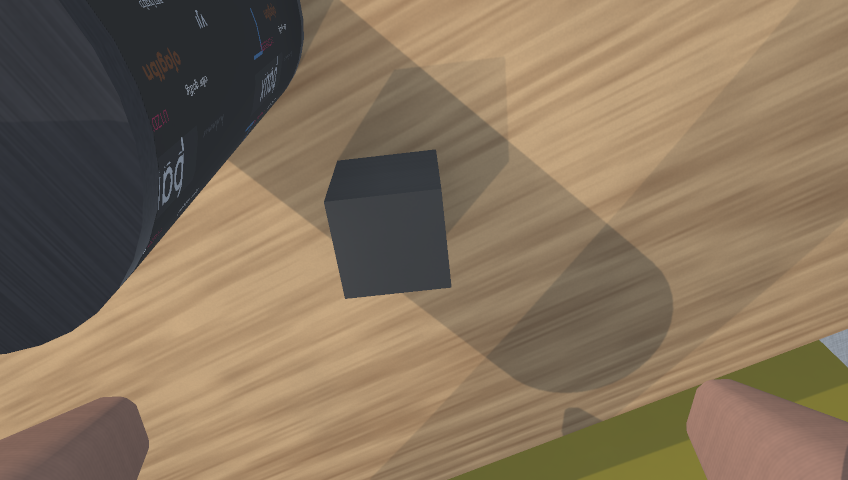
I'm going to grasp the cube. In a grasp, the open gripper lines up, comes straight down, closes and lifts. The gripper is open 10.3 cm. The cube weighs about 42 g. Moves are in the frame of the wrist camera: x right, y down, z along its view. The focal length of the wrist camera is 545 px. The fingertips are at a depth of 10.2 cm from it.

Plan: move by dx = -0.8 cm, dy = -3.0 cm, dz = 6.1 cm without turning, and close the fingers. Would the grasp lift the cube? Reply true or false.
false
